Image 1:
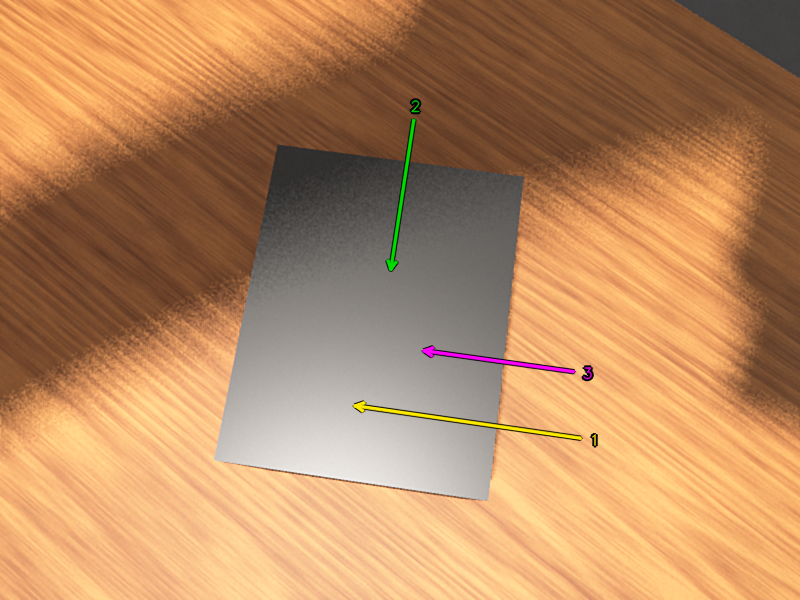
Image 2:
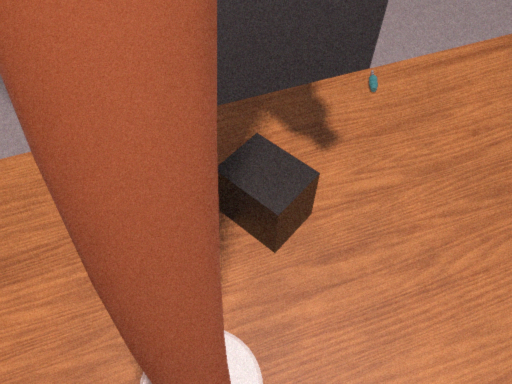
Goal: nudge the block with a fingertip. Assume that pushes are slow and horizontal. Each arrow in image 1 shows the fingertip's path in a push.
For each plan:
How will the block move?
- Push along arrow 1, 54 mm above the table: It slides, and turns clockwise by about 35° (seen from above).
